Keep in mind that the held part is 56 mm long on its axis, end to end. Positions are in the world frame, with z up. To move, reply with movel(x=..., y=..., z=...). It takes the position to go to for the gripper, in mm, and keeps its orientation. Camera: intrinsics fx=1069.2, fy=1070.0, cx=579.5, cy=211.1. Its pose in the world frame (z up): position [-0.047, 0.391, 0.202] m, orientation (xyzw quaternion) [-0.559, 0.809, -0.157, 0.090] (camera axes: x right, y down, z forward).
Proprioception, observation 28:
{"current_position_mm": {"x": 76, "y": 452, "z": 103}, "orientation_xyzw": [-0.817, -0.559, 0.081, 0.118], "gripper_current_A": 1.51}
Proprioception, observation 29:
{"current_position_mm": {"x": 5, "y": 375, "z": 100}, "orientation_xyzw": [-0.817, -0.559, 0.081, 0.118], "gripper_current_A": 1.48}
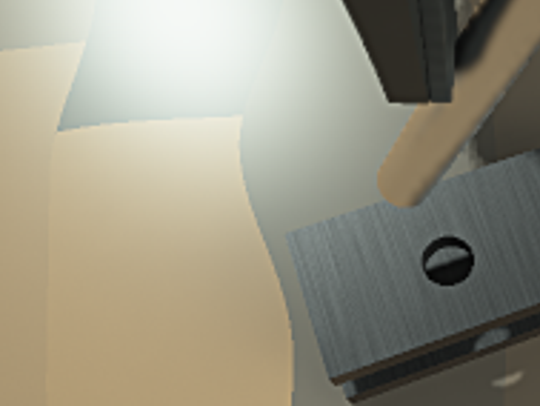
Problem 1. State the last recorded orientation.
[-0.817, -0.559, 0.081, 0.118]
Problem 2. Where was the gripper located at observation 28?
{"x": 76, "y": 452, "z": 103}
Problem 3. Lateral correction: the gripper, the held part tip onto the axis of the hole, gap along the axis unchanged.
movel(x=7, y=372, z=100)
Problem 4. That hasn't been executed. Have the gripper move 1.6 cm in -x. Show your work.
Now at {"x": 5, "y": 375, "z": 100}
Move by {"x": -16, "y": 0, "z": 0}
x: 5 - 16 = -11
y: 375 + 0 = 375
z: 100 + 0 = 100
Answer: movel(x=-11, y=375, z=100)
